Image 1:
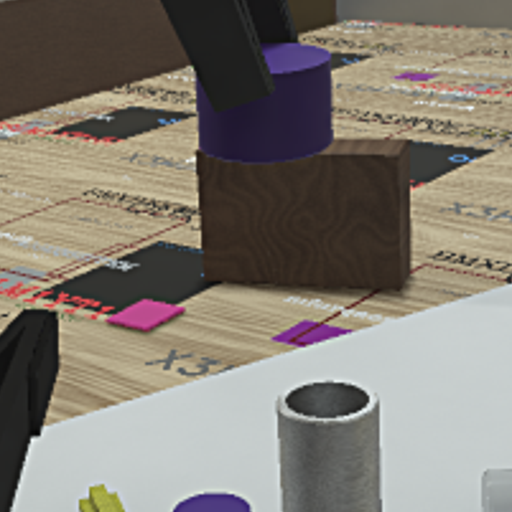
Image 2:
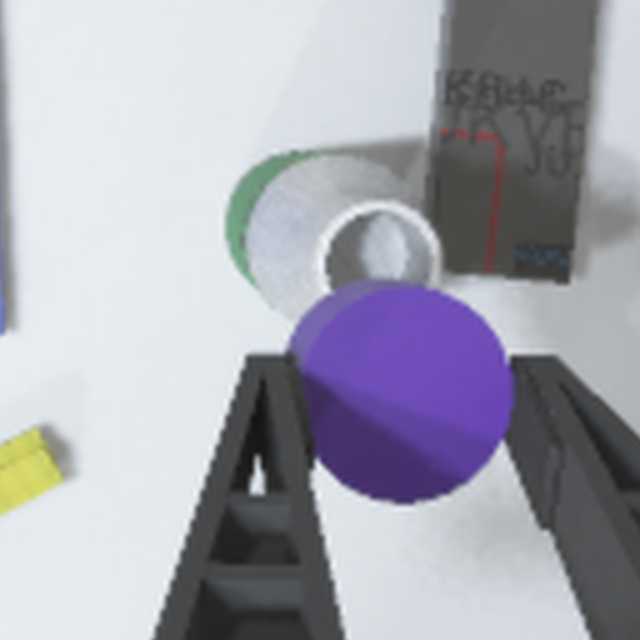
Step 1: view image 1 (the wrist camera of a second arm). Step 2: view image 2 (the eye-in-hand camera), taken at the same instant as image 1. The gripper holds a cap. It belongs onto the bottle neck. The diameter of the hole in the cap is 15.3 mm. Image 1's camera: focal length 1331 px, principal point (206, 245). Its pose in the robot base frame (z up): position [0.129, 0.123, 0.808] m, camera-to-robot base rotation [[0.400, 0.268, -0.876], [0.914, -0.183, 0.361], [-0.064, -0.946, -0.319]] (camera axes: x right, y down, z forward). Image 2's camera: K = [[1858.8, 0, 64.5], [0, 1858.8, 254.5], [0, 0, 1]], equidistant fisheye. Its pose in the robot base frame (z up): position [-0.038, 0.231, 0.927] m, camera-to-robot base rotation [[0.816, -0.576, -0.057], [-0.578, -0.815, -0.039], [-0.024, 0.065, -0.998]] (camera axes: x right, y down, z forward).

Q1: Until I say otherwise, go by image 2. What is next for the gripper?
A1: Tilt the cap's tail end 2° to the left, pivoting on its leading end. Move the cap 5 mm to the right and 8 mm toward the top of the picture. Then push it straight on.
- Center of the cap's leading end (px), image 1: (265, 143)
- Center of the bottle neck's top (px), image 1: (327, 399)
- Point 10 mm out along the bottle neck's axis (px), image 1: (324, 334)
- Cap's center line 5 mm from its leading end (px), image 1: (264, 108)
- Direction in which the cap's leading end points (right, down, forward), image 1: [0.06, 0.93, 0.36]
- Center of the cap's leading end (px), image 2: (380, 379)
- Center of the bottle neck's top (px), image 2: (378, 264)
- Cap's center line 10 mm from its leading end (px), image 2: (402, 393)
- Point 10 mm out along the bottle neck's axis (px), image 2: (392, 271)
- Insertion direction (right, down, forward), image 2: [0.02, -0.06, 1.00]
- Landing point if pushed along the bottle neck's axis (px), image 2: (332, 335)
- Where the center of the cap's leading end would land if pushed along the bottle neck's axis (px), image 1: (278, 383)
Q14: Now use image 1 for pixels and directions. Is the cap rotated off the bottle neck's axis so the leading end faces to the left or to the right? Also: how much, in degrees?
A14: 0°
